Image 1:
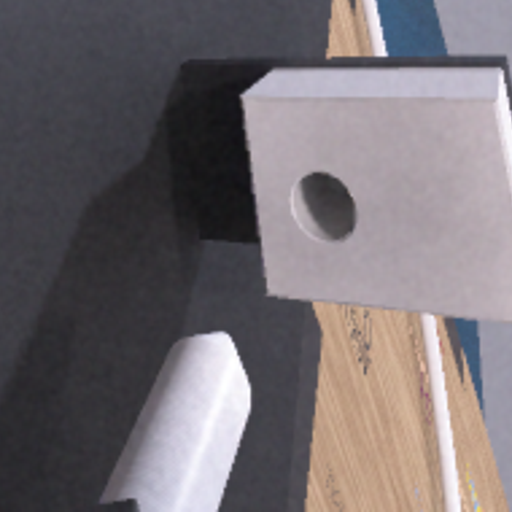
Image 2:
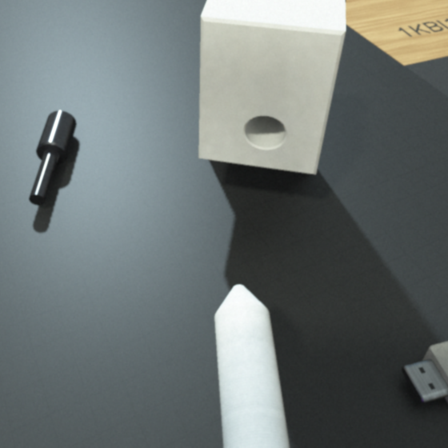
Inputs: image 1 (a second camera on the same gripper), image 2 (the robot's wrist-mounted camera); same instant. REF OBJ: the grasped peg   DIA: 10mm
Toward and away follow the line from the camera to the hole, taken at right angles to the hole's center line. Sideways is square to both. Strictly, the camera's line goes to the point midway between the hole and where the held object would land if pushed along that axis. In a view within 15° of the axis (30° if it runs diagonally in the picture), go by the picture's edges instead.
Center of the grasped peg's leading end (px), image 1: (223, 341)
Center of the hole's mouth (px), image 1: (323, 207)
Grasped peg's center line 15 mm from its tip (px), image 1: (179, 453)
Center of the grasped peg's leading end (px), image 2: (238, 288)
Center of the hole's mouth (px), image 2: (265, 133)
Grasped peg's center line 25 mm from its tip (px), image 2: (254, 426)
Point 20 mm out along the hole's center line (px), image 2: (256, 189)
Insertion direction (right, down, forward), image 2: [0.19, -0.63, 0.75]
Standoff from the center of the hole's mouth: 44.8 mm
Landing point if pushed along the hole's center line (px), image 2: (262, 138)
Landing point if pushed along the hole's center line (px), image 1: (310, 203)
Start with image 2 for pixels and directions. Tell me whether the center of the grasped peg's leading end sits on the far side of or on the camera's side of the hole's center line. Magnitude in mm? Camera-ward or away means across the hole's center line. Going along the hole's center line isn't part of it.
Far side, 2.0 mm
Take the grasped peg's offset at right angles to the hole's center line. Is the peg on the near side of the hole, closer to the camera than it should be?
No
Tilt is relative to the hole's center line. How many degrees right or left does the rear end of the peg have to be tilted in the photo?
13.2° left.
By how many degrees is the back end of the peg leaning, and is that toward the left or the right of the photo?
13.2°, toward the right.
